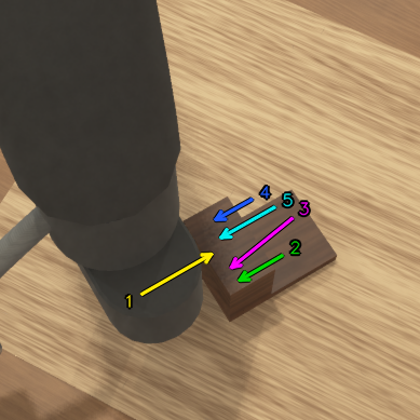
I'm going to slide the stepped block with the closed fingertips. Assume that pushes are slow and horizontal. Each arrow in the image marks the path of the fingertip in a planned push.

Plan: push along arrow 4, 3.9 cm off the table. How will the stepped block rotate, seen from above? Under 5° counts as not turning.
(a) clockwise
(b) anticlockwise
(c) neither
b
